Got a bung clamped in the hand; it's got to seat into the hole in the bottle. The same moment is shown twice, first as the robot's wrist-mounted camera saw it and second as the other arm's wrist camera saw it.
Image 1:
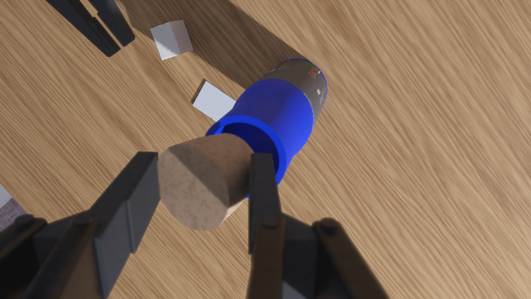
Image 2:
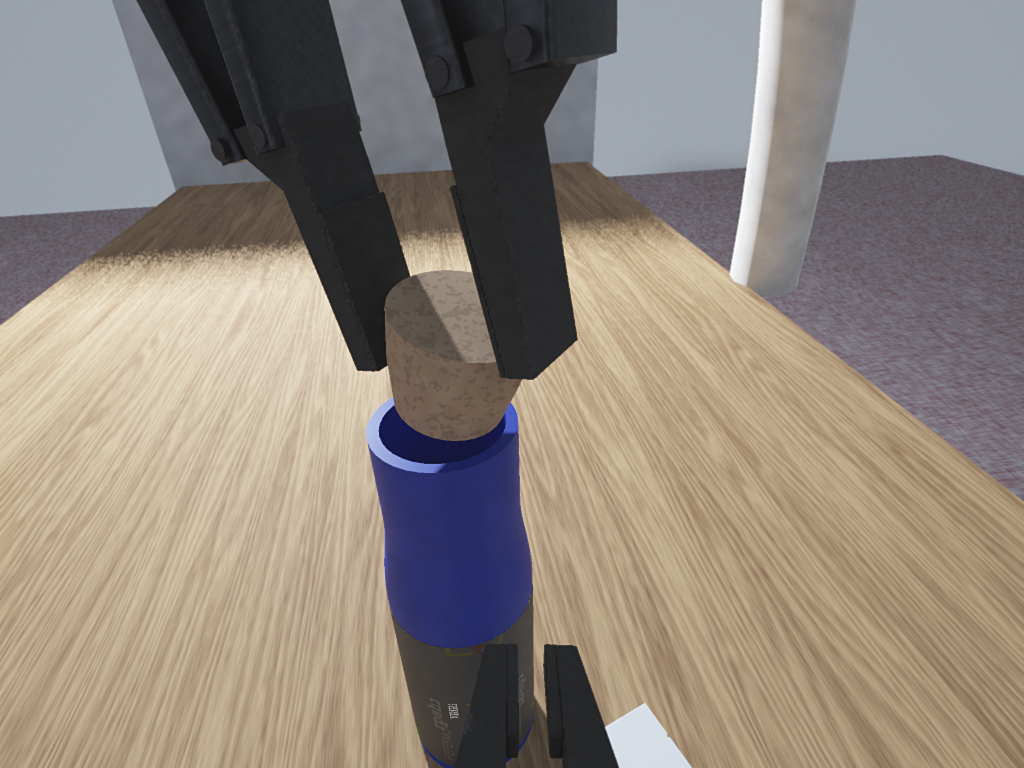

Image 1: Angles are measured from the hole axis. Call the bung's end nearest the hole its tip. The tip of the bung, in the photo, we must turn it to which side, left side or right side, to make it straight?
left
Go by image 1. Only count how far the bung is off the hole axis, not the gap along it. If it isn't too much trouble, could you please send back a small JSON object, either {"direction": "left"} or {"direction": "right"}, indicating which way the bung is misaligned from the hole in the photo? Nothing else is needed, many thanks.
{"direction": "left"}
